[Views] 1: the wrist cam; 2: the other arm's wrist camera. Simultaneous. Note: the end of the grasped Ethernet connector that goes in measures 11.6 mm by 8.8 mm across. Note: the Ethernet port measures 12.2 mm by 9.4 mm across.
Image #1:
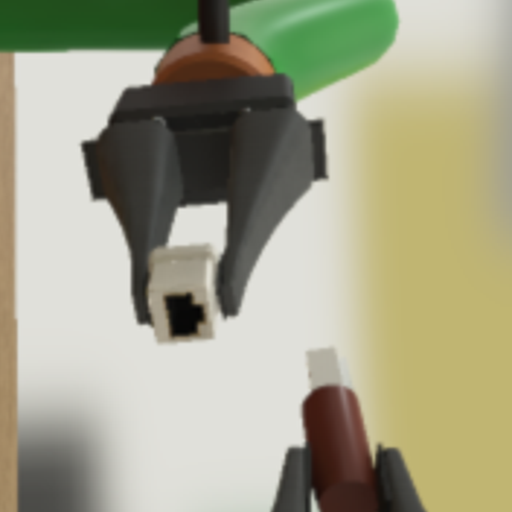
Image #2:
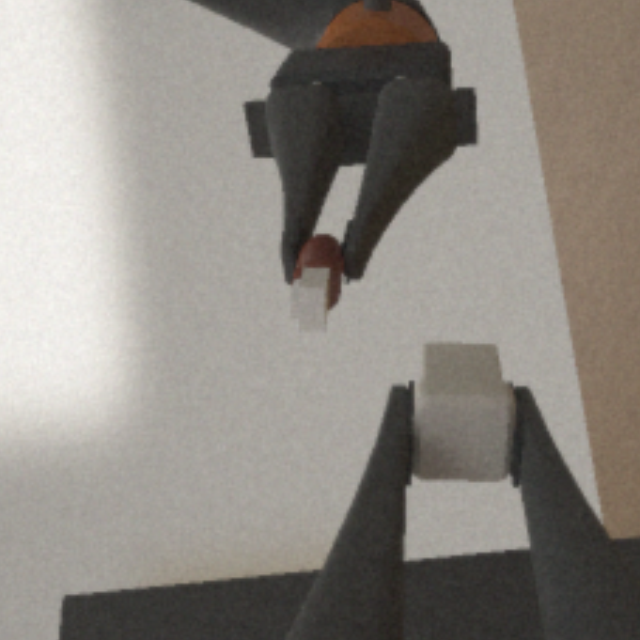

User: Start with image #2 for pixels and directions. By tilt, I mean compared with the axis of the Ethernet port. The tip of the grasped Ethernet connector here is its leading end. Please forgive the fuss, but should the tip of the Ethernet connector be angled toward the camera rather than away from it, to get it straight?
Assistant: No
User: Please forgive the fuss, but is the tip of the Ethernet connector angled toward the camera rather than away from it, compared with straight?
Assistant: Yes
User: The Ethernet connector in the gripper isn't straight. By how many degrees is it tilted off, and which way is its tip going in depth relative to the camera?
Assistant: 5°, tip toward the camera
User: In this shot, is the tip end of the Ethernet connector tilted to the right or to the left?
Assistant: It's tilted to the right.
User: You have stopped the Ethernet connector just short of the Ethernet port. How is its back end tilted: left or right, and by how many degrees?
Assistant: Left, 2°
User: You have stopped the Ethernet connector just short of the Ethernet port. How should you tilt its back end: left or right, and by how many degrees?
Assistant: Right, 2°
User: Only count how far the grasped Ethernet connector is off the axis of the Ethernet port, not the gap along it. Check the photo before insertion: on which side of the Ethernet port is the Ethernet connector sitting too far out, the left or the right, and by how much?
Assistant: The left, 34.0 mm
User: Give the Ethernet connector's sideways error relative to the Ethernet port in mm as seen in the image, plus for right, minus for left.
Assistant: -34.0 mm
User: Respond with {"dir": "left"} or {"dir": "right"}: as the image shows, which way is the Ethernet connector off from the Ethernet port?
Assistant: {"dir": "left"}
